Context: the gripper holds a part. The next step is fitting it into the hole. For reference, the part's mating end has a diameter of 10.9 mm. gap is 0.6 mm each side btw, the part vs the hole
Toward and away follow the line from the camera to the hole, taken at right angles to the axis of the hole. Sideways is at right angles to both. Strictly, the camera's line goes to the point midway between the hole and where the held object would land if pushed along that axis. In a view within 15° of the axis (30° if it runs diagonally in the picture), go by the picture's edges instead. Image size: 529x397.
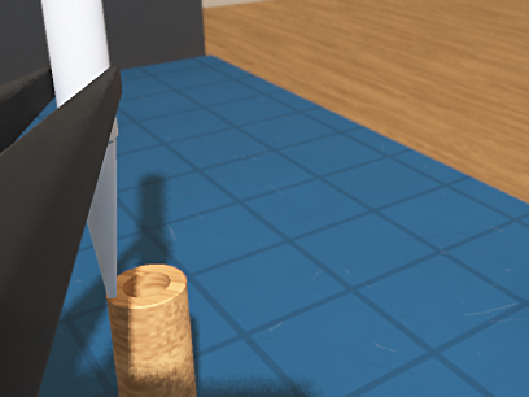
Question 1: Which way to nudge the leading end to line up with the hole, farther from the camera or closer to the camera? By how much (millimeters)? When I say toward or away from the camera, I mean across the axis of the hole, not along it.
Farther, 11.2 mm

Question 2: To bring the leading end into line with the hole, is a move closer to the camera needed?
No

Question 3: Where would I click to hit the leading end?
(112, 295)

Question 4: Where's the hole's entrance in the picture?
(146, 284)

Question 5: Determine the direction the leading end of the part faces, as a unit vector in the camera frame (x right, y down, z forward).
[0.02, 0.96, 0.29]

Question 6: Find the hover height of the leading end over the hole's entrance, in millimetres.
5.5 mm

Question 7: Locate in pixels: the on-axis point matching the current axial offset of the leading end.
(144, 266)

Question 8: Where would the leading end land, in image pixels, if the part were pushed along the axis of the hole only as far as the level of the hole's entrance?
(114, 315)
